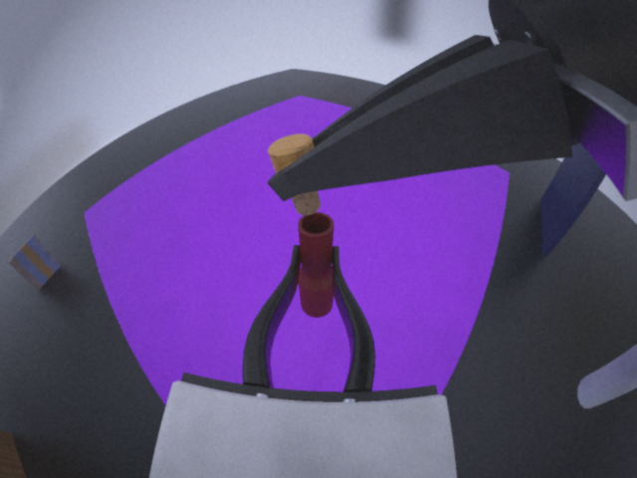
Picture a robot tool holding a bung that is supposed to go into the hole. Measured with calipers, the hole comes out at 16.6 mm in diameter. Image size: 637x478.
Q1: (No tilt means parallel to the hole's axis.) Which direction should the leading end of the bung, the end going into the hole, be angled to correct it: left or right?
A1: left

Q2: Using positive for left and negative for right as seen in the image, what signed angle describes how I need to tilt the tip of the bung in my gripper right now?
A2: 12°

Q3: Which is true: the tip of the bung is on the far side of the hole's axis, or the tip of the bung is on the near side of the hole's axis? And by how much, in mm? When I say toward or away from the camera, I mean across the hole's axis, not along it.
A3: Far side, 5.4 mm

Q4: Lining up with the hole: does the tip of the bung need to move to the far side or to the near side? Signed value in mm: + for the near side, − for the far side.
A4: 5.4
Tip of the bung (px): [308, 206]
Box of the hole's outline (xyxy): [301, 213, 330, 233]
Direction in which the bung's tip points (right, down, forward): [0.20, 0.68, 0.70]
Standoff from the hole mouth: 7.7 mm
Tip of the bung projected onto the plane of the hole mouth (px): [308, 217]
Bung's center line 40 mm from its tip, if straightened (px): [306, 141]
